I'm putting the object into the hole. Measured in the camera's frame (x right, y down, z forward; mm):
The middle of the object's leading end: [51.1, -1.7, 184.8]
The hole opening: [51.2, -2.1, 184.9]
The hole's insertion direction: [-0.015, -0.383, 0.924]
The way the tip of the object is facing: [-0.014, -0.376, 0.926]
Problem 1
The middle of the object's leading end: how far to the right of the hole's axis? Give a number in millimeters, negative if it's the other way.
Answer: -0.1
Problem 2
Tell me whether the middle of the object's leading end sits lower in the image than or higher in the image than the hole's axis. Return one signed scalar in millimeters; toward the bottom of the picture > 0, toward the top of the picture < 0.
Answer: 0.3
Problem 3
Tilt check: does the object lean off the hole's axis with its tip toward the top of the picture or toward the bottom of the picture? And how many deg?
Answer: 0°
